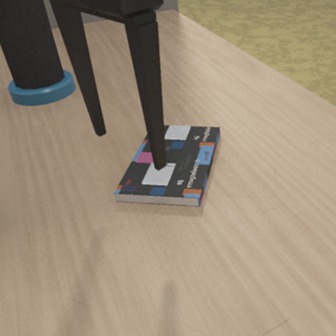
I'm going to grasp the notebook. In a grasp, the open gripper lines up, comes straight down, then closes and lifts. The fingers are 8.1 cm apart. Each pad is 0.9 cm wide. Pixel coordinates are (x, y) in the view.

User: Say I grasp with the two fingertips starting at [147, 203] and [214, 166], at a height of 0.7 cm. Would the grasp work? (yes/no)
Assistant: no
